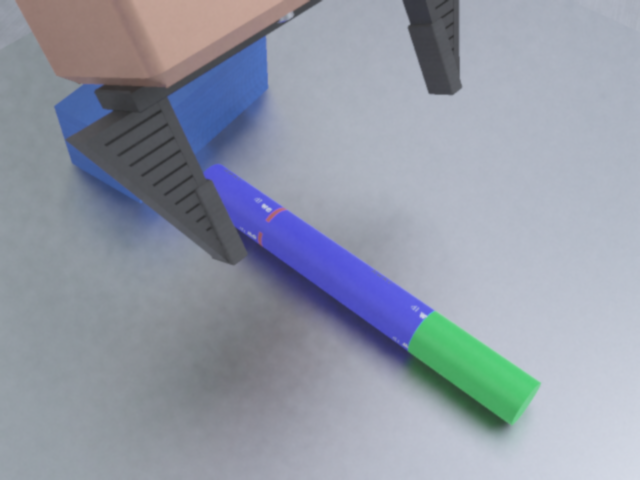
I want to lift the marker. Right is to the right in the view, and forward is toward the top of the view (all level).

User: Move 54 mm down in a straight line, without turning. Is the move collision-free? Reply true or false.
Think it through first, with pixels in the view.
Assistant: Path of the gripper's tip: (347, 166) to (341, 267)
Height above the table: 47 mm to -8 mm
After 44 mm, a finger hits the table at (417, 178).
Answer: false
